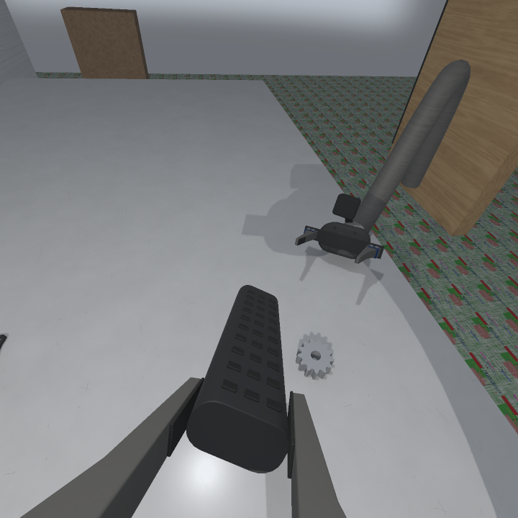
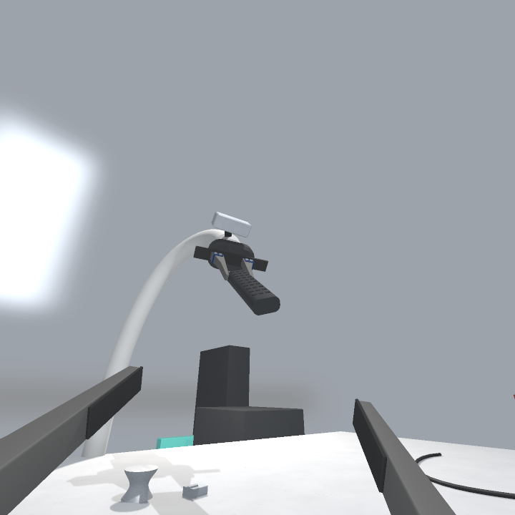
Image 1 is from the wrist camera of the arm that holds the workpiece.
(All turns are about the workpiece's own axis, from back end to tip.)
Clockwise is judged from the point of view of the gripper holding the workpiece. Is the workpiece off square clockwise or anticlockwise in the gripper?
Clockwise

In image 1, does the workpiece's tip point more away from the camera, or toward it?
Away
